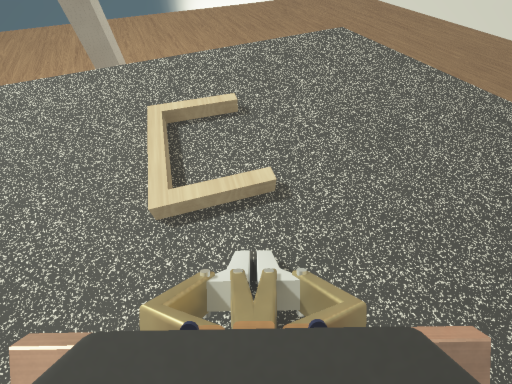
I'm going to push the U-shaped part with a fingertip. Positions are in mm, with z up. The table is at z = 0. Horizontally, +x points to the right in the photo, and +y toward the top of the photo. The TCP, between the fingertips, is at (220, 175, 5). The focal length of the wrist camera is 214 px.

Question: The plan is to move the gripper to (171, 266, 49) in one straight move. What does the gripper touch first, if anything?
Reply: Nothing

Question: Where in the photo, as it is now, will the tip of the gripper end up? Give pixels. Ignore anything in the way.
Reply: (187, 118)
